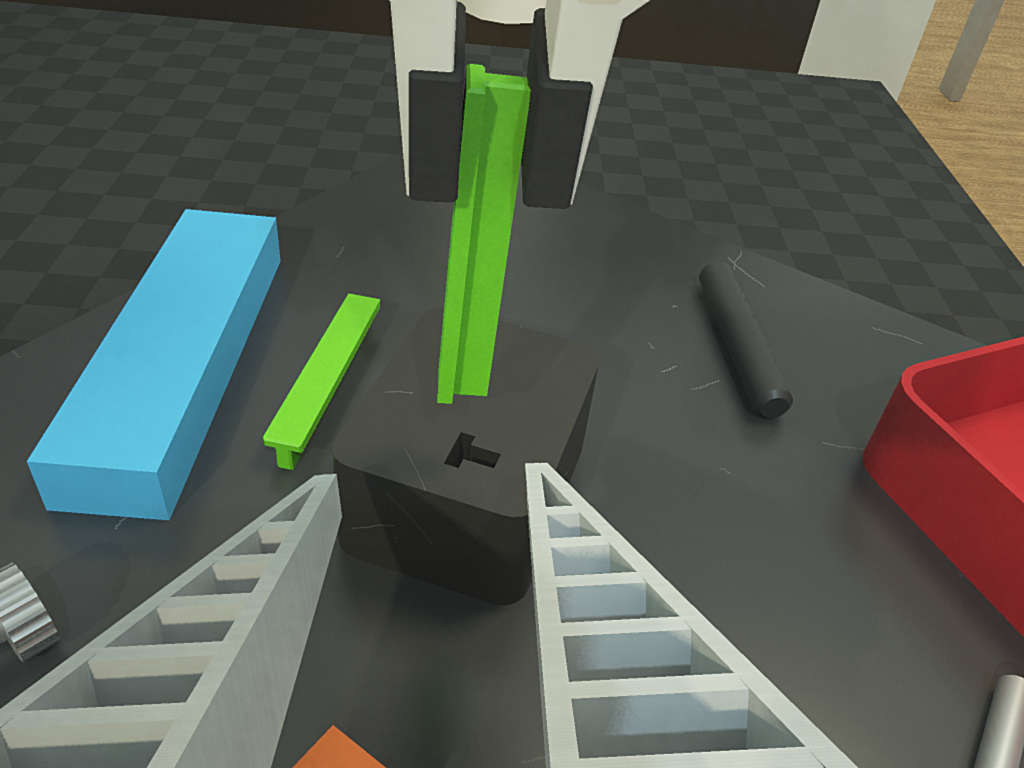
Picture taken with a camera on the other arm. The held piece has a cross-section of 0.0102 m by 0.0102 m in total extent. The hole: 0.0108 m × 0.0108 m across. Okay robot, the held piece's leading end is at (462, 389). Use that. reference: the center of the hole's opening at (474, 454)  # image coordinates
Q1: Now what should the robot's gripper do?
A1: Swing the held piece's upper end 2° left, pivoting on its leading end. Turn it 21° clockwise, as seen from its upper end. Move the held piece 4 mm right. Then push it straight in.
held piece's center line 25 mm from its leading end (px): (473, 293)
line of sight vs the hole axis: 44°
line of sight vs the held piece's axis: 47°
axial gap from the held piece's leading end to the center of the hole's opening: 19 mm
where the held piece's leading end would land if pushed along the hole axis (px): (458, 452)
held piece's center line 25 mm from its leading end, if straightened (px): (468, 291)
